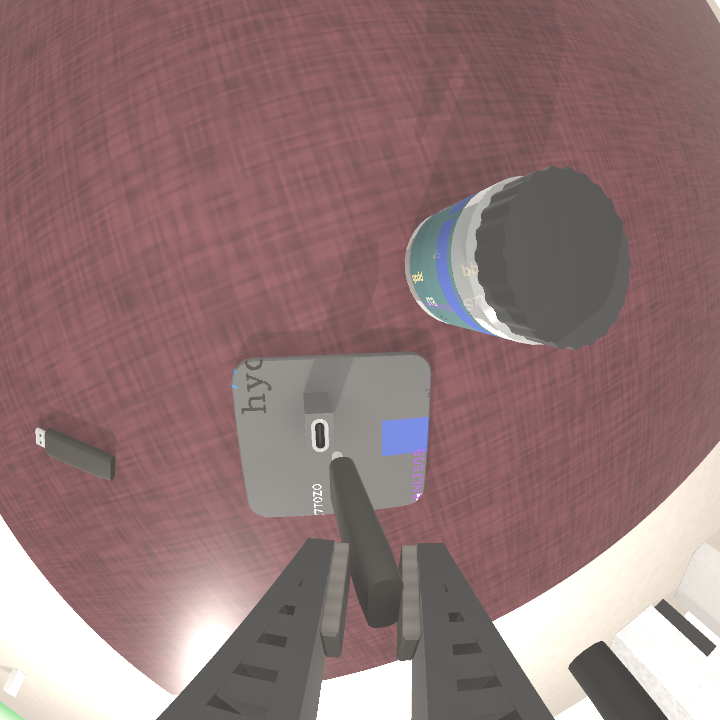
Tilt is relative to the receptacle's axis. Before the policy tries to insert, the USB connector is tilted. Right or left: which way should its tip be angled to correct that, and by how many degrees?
Right, 2 degrees
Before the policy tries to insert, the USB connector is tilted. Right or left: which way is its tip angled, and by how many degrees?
Left, 2 degrees
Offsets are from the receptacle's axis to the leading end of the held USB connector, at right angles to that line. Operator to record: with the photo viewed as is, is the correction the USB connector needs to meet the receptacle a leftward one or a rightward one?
Leftward
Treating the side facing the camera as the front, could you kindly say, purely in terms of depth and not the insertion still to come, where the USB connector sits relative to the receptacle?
In front of it
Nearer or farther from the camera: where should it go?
farther
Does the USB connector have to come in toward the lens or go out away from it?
out
